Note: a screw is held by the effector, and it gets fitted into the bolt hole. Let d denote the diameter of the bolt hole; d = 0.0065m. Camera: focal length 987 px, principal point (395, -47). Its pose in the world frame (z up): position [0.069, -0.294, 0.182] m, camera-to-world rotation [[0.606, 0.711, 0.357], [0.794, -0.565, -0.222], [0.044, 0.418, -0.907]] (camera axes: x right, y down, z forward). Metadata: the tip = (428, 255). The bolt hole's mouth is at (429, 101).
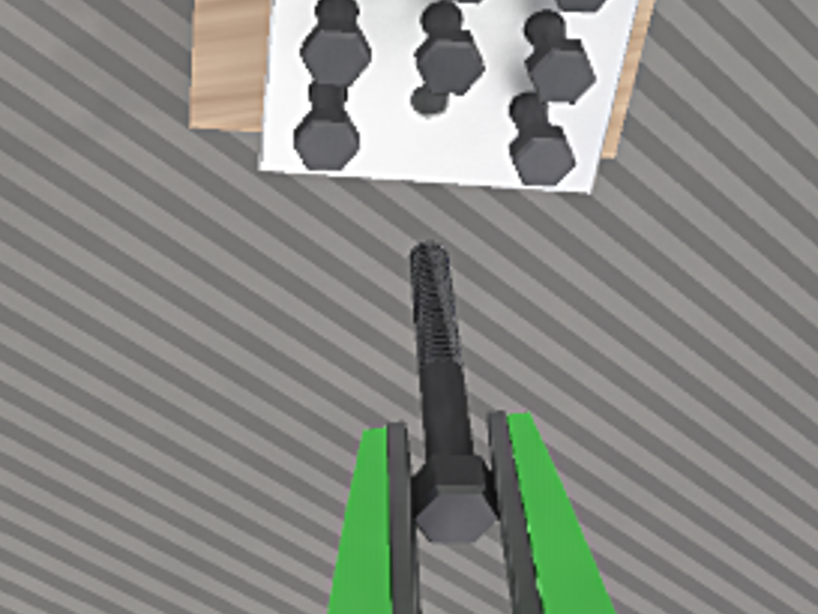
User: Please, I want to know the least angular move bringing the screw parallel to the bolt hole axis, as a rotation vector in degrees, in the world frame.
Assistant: [0, 0, 0]
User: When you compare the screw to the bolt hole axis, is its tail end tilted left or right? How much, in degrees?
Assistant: 0°
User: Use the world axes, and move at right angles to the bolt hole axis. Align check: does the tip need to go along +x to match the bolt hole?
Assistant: no
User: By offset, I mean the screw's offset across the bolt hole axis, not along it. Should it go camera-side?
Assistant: Yes.
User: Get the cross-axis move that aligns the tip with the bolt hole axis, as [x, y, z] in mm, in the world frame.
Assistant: [-6.0, 7.1, 0.0]
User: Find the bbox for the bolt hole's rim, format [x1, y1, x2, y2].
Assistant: [410, 85, 448, 117]
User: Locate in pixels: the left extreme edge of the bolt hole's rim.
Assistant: (410, 103)
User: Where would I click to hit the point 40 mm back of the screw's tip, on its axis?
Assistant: (454, 501)
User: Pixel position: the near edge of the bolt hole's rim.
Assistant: (427, 85)
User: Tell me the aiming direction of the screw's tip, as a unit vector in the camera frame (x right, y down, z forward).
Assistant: [-0.04, -0.42, 0.91]
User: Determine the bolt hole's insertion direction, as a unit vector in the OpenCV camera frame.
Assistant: [-0.04, -0.42, 0.91]
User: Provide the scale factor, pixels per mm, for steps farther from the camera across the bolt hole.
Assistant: 4.9
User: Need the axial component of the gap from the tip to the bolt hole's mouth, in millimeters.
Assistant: 27.9 mm
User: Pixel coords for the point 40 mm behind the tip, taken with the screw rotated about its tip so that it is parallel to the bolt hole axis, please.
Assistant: (454, 501)
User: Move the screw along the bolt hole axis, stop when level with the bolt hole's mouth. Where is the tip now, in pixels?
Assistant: (416, 145)
